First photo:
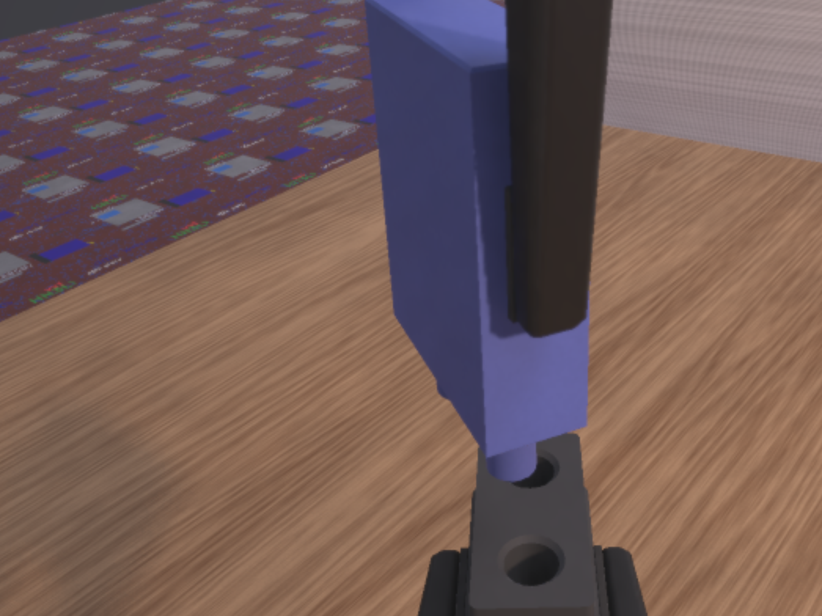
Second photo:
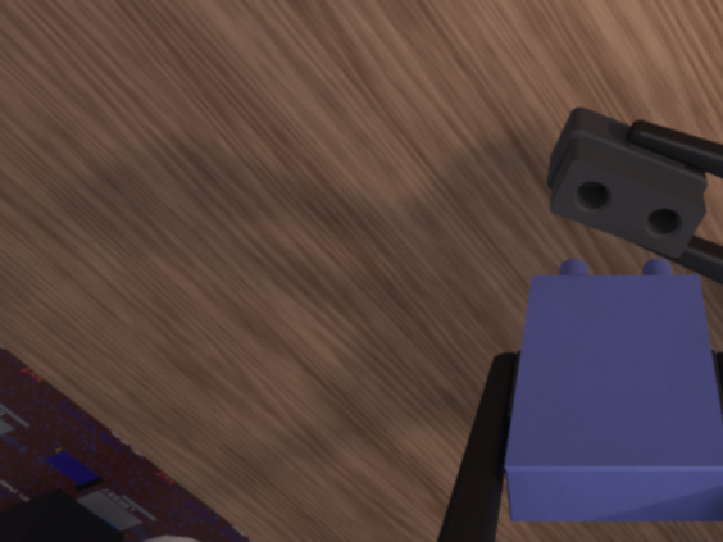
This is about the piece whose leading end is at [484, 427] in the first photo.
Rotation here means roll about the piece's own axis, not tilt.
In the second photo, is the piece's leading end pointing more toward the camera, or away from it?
away
